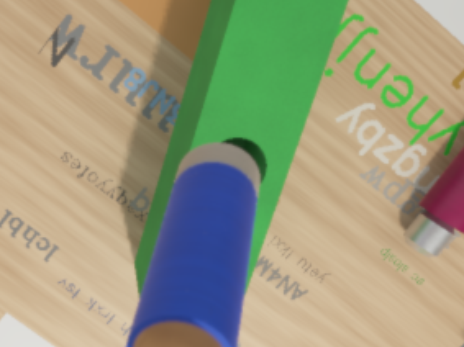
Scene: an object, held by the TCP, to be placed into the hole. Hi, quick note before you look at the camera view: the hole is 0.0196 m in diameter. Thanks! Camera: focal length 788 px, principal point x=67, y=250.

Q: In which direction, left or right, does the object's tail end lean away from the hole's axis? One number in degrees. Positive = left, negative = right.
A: 13
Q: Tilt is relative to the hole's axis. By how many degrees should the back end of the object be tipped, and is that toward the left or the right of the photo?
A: 13°, toward the right.
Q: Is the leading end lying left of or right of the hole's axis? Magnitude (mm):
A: Left, 17.6 mm
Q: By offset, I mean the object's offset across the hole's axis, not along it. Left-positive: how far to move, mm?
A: -17.6 mm
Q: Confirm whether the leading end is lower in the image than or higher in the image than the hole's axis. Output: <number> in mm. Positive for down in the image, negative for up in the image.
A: -16.4
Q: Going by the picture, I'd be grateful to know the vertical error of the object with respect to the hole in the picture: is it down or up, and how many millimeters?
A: Up, 16.4 mm
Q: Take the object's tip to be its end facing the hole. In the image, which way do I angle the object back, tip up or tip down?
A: Tip down
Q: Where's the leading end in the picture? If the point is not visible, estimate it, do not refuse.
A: x=218, y=176
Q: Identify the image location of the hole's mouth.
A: x=235, y=168
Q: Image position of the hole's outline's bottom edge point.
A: x=233, y=197
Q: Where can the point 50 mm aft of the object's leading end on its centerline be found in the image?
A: x=186, y=325
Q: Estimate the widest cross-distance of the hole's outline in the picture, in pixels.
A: 64 px
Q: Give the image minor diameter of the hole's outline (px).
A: 59 px
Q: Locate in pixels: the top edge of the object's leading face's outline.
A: x=220, y=144
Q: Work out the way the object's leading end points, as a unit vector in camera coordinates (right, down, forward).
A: [0.26, -0.58, 0.77]
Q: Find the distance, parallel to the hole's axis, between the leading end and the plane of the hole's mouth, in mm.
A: 74.9 mm
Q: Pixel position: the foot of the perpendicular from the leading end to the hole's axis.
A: x=292, y=247
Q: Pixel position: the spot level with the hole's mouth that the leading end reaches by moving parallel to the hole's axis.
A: x=182, y=116
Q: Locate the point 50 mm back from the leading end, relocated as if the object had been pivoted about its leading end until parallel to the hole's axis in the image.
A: x=265, y=254
